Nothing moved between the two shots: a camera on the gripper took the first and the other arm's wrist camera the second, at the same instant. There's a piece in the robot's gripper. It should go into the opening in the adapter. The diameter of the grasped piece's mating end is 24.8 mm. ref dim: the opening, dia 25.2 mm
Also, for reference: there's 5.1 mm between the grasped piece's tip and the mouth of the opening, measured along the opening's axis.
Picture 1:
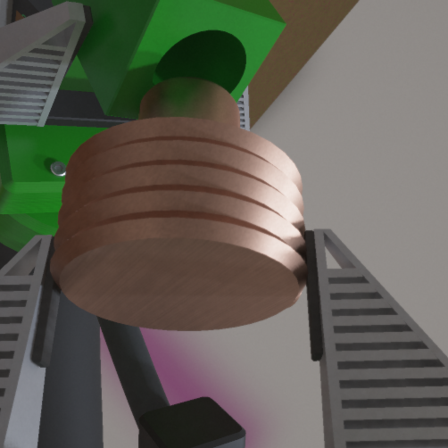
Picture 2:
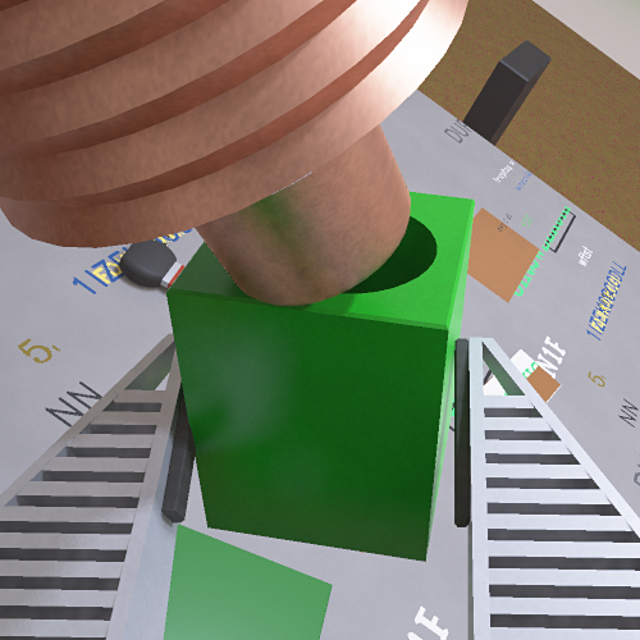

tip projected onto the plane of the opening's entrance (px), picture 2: [323, 270]
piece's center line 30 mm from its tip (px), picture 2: [196, 17]
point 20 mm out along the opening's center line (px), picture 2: [346, 100]
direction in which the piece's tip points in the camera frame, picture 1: [-0.02, -0.89, 0.45]
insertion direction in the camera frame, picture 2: [-0.06, 0.78, 0.63]
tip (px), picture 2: [322, 236]
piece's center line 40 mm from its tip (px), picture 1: [184, 253]
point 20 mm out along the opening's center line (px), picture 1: [234, 131]
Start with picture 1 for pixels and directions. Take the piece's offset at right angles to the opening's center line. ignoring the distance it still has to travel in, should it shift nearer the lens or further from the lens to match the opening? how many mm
nearer the lens, 3.6 mm
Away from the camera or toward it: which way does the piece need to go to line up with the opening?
toward
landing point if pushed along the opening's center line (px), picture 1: [182, 97]
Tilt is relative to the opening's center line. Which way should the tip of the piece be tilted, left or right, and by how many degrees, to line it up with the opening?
Left, 24.1 degrees
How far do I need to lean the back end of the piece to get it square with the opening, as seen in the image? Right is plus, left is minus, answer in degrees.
24.1°
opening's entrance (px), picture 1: [200, 74]
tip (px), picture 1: [190, 111]
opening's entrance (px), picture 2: [347, 243]
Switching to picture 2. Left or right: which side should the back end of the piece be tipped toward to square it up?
Right
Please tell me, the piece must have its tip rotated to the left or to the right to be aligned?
To the left.
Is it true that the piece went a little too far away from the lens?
No
